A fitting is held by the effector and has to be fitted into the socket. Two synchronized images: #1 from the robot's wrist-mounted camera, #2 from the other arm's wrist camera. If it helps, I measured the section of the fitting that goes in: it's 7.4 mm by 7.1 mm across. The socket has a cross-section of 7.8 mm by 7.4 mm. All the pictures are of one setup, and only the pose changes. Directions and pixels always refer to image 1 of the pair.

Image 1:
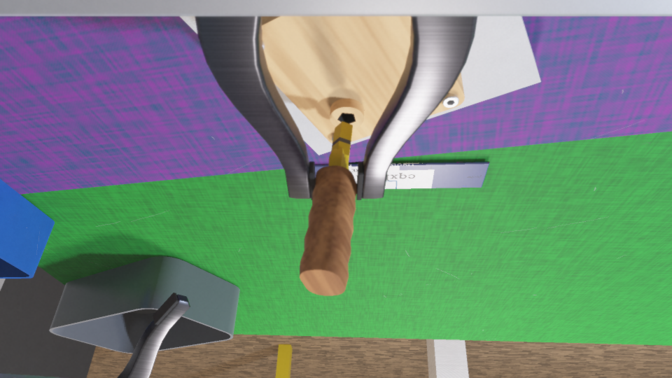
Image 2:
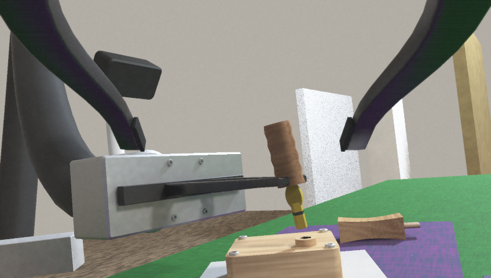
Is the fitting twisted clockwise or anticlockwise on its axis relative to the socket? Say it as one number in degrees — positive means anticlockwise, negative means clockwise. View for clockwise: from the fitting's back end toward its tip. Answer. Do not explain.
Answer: -14

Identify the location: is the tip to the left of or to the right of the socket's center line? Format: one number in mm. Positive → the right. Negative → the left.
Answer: -0.8

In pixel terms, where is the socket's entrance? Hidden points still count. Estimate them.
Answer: [346, 118]

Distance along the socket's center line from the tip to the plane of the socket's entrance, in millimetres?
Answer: 6.3 mm

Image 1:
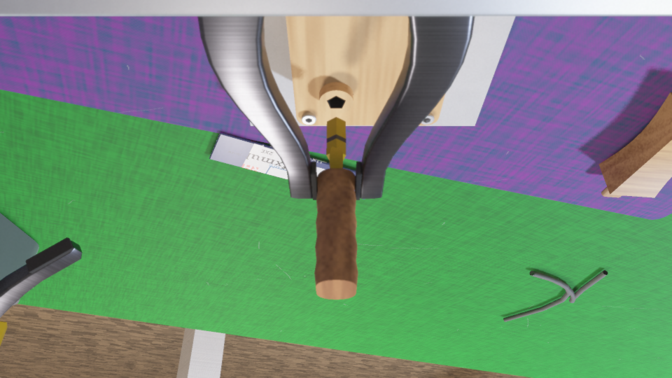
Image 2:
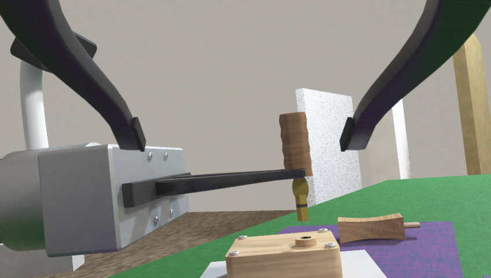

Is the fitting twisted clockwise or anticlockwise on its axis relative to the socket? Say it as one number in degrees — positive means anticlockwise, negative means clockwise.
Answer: 0

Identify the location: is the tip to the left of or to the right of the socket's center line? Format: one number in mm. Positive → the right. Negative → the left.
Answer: 0.0

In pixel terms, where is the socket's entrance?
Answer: [336, 102]

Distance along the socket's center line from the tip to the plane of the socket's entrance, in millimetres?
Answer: 10.8 mm

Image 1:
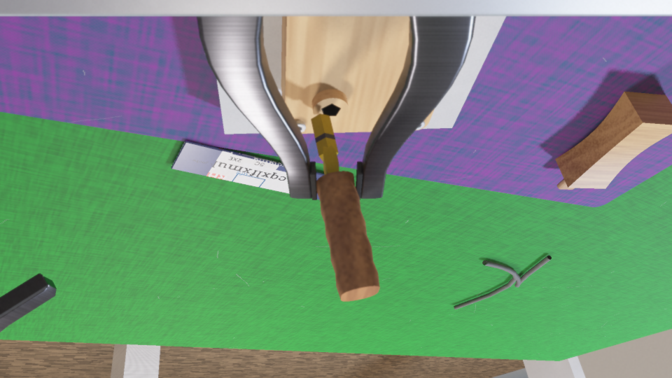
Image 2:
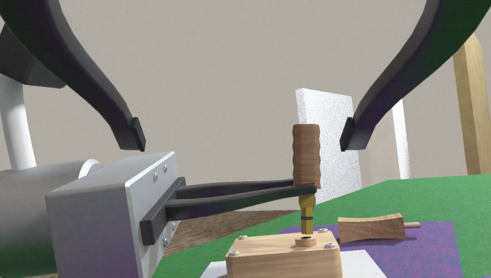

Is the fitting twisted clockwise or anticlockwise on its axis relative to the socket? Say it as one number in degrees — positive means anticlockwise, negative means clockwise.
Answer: +6

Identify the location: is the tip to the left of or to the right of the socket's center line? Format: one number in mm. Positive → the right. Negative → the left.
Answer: -4.5

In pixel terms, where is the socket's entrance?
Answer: [330, 110]

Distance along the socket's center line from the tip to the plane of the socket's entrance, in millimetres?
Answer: 3.0 mm

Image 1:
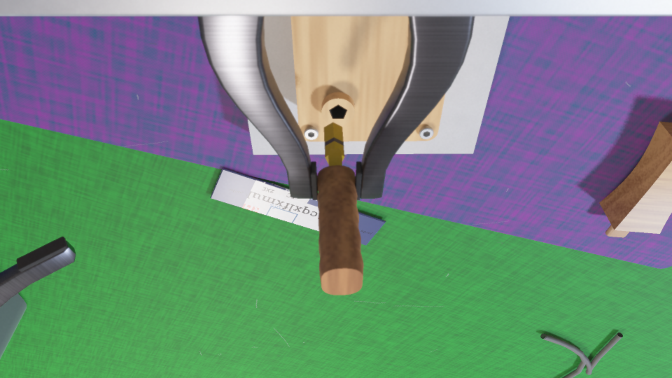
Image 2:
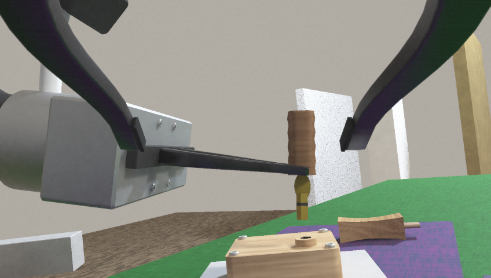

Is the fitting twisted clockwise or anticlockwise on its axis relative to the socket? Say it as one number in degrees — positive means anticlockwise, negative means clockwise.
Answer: 0

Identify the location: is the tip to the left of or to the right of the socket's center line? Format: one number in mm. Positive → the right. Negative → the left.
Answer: -2.2

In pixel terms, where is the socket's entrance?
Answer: [338, 112]

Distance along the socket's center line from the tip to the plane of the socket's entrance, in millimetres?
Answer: 11.9 mm

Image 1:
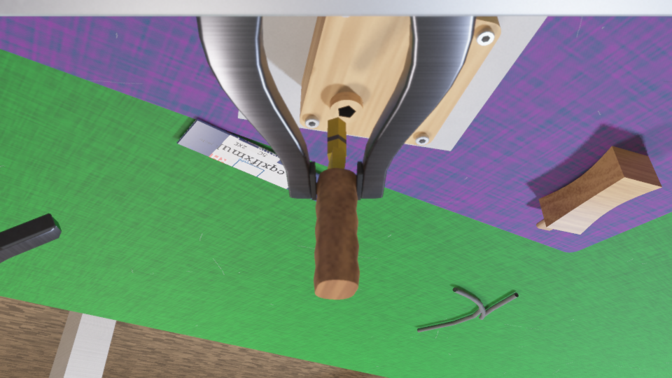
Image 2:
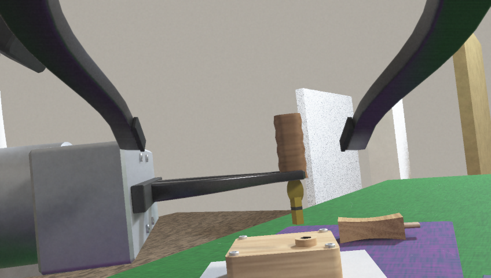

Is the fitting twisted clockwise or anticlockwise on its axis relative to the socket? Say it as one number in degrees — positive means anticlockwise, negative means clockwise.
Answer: +2

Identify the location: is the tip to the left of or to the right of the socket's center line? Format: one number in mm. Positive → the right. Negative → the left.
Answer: -4.1

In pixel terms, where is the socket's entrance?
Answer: [346, 111]

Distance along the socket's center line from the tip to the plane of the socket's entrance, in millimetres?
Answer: 10.0 mm

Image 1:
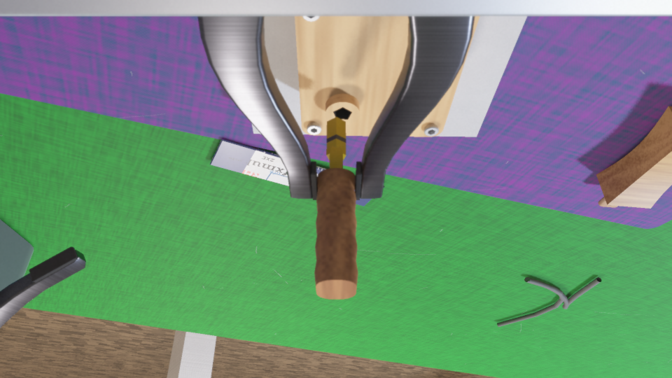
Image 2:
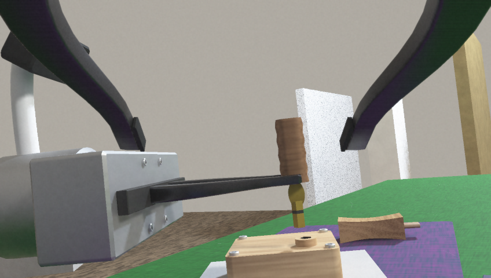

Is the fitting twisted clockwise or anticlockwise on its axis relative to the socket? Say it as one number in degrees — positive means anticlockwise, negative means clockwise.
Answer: +1

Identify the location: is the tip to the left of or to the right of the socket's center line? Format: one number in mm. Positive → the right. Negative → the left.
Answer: -2.5

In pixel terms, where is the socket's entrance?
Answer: [342, 114]

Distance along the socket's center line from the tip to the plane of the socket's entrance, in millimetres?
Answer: 7.5 mm
